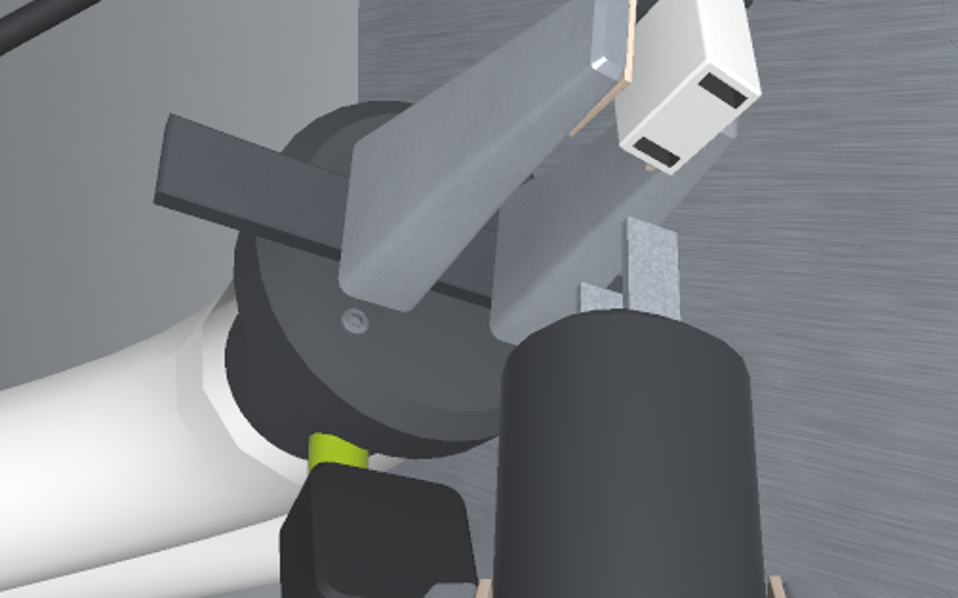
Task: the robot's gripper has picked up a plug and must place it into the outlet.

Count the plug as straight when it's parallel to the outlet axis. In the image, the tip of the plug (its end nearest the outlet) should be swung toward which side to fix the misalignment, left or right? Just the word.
left
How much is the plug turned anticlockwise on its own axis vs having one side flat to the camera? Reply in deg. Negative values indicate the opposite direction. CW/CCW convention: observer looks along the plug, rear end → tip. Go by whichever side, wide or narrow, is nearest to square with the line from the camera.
-27
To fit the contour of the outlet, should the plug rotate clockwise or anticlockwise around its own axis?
Clockwise
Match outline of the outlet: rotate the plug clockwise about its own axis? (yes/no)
Yes
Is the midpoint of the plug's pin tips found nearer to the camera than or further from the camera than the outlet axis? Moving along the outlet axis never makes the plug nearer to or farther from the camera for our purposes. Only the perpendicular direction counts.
Nearer
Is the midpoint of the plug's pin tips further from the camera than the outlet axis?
No
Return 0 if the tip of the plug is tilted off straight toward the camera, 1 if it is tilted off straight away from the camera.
1
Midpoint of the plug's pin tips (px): [624, 259]
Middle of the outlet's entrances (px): [688, 122]
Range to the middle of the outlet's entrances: 13.9 cm
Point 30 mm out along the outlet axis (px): [718, 315]
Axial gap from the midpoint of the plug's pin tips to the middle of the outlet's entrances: 23.6 mm
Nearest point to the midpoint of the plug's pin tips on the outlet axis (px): [712, 271]
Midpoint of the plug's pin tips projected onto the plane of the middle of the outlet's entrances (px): [606, 106]
